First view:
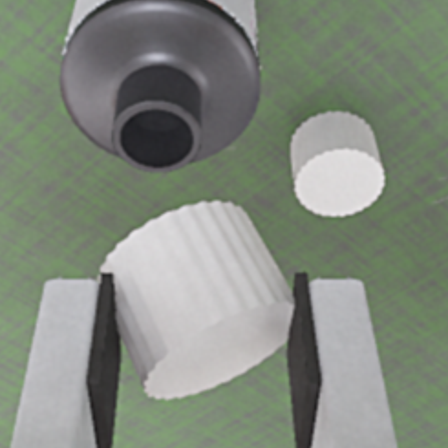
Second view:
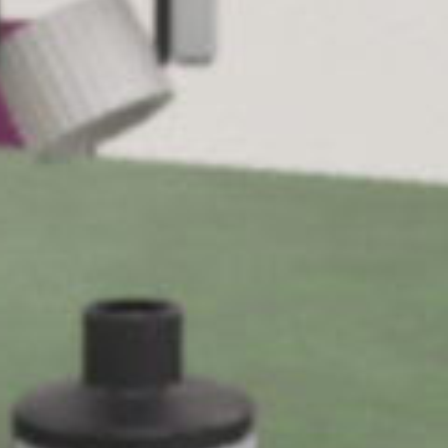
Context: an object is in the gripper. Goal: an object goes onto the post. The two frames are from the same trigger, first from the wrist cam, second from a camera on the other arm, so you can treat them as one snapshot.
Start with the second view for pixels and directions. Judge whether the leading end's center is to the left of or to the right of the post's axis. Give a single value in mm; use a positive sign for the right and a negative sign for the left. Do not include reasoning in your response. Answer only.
-3.1
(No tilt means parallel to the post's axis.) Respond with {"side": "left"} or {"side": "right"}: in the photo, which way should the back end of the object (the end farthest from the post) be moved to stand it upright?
{"side": "right"}
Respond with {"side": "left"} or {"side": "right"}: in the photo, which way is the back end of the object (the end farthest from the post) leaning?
{"side": "left"}
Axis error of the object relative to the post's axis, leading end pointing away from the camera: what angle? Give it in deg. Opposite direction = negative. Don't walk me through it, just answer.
-15
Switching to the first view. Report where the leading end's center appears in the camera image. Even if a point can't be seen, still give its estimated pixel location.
(174, 253)
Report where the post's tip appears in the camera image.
(156, 139)
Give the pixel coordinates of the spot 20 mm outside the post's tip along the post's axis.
(148, 243)
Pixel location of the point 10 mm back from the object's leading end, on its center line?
(211, 326)
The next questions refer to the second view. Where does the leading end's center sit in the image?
(106, 128)
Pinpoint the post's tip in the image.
(132, 306)
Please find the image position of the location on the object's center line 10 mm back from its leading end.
(69, 55)
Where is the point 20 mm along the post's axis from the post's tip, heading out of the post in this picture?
(131, 142)
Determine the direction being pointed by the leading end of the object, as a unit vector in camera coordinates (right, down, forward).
[0.44, 0.89, -0.10]
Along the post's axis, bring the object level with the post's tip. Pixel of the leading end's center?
(106, 306)
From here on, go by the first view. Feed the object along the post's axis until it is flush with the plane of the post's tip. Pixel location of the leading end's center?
(179, 139)
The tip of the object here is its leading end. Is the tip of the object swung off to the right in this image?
No.
